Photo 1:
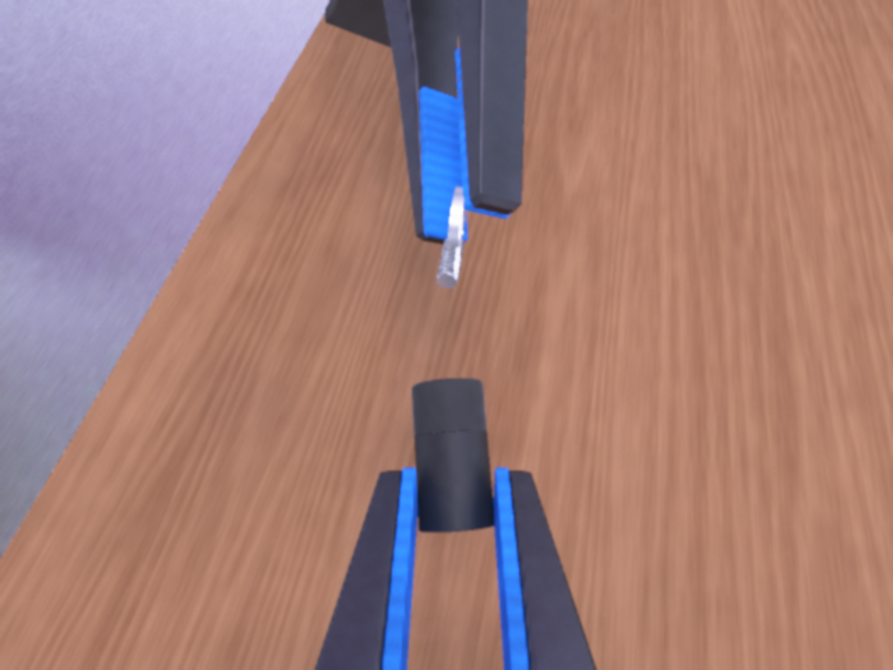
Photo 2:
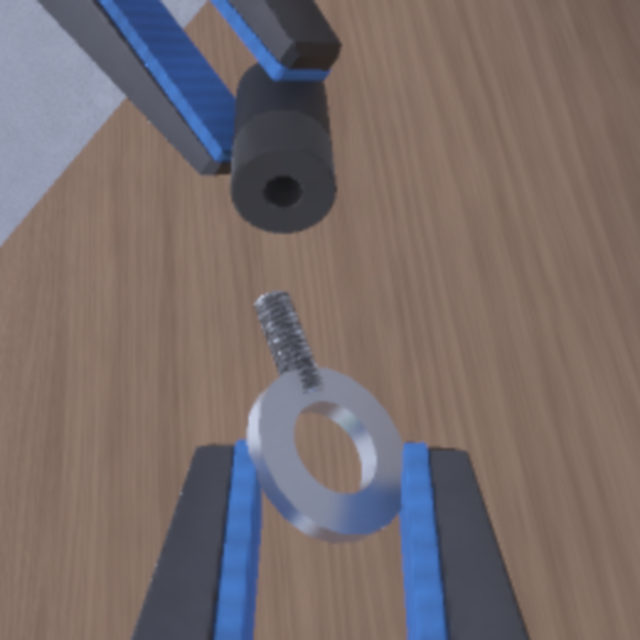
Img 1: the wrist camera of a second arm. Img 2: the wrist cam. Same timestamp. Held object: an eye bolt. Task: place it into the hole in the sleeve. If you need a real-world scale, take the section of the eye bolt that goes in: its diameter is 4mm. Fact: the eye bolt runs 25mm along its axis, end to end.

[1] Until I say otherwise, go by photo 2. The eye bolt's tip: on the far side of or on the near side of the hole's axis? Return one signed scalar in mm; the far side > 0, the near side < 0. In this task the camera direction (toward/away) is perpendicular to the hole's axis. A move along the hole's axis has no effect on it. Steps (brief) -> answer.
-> Photo 2: tip at (271, 299), hole at (283, 192)
Photo 1: tip at (446, 281), hole at (447, 383)
Let g be the gap along the axis, d the offset away from photo 2's camera, and s the offset to the right in photo 2
s ≈ -1.5 mm
In photo 2 it looks 10.9 mm out along the axis: 0.55 g + 0.83 d + 0.01 s = 10.9
In photo 1 it looks 18.8 mm out along the axis: 0.99 g - 0.08 d - 0.13 s = 18.8
Solving: g = 18.8 mm, d = 0.7 mm
Answer: 0.7
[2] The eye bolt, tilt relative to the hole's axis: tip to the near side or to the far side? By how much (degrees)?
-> Near side, 26 degrees
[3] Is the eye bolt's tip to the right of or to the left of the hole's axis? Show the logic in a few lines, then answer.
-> Tip at (271, 299), hole at (283, 192)
Gap along the axis ≈ 18.8 mm
Pushed straight in, it lands at (271, 196)
Its miss has a component of 12.4 px left
Scale that way ≈ 8.44 px/mm
Offset = 12.4 / 8.44 = 1.5 mm
Answer: Left
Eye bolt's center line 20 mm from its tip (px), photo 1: (458, 218)
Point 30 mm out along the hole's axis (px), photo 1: (436, 228)
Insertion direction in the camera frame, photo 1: [0.07, 0.96, -0.27]
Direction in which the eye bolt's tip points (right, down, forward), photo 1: [-0.12, 0.71, -0.70]
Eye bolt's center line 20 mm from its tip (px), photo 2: (342, 487)
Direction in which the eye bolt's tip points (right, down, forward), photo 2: [-0.33, -0.80, 0.51]
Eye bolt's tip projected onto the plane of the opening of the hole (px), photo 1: (454, 382)
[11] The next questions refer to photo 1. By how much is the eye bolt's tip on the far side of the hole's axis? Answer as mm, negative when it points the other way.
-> -0.9
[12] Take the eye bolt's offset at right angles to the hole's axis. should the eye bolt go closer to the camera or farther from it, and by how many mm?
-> farther from the camera, 0.9 mm
